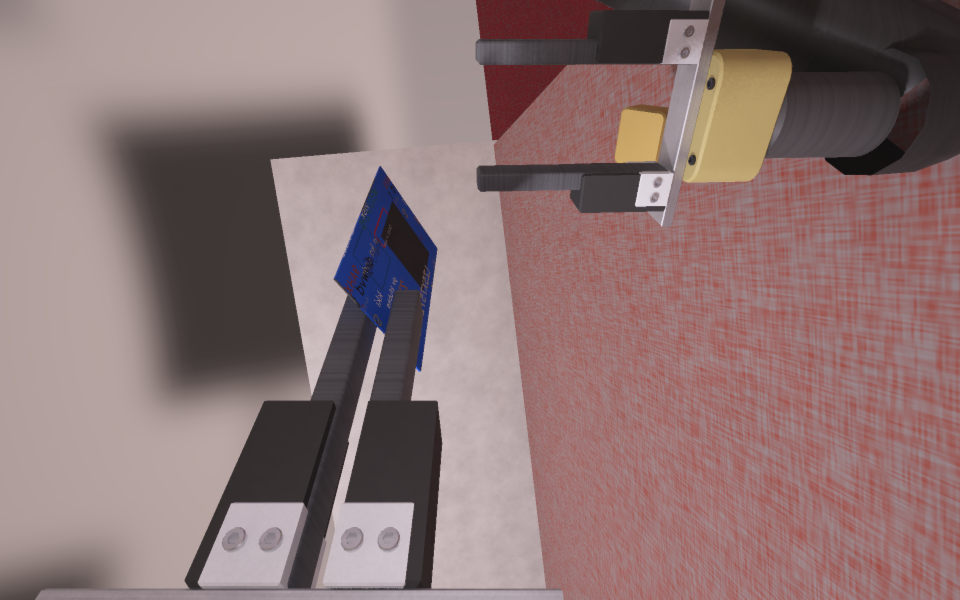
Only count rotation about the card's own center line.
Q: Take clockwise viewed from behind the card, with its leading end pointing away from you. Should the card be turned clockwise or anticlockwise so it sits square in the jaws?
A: clockwise
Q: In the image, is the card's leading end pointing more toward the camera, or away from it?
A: away
